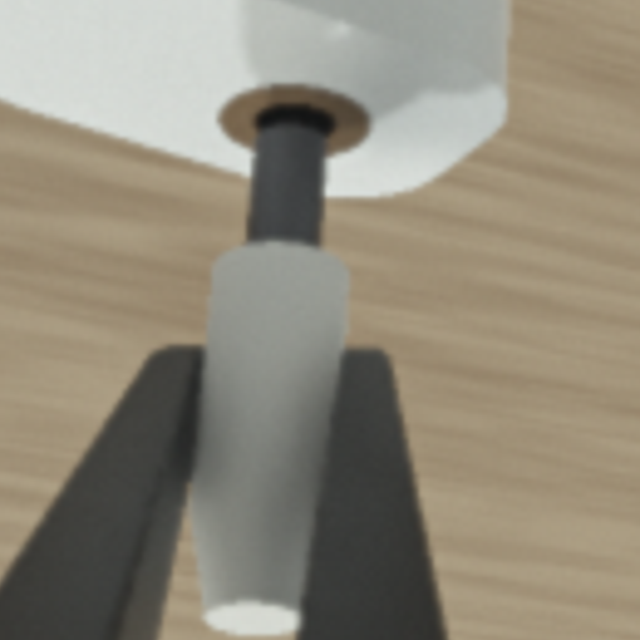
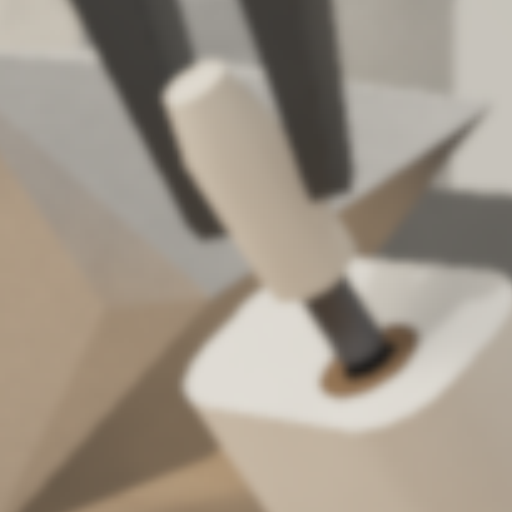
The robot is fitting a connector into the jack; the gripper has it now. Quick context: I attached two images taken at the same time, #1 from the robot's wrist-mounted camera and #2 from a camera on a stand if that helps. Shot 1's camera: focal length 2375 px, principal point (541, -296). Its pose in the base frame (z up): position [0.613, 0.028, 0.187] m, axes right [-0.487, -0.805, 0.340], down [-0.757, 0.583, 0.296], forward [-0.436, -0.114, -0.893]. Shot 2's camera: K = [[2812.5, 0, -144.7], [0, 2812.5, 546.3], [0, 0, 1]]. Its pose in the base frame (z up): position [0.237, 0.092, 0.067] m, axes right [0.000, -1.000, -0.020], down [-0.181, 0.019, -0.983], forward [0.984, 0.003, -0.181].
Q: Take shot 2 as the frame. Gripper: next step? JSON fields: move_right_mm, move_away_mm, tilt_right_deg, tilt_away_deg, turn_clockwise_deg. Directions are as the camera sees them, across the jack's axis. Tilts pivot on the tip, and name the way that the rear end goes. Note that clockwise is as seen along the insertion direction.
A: {"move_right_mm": 0.0, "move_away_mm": -0.3, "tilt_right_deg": 0, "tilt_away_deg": 0, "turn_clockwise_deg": 0}
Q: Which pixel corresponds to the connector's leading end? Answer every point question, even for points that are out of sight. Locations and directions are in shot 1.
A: (292, 133)
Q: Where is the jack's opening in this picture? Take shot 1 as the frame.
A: (295, 122)
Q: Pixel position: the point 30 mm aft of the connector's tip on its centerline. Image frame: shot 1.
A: (260, 541)
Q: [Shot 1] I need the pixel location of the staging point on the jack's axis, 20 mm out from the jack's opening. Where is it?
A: (274, 381)
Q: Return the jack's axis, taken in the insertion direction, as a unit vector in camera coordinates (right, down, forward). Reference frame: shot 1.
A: [0.00, -0.78, 0.63]
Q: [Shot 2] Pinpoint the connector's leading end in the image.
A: (363, 352)
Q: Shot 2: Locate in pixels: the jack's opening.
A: (369, 361)
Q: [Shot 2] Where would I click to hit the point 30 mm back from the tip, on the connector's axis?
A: (220, 123)
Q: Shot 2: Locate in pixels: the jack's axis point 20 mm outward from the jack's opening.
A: (275, 211)
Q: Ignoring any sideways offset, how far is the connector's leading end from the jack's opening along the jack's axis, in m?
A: 0.0011 m
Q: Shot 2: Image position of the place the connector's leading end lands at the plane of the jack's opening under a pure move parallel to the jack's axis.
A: (368, 360)
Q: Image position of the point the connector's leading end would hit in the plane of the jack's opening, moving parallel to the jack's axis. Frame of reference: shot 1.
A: (293, 120)
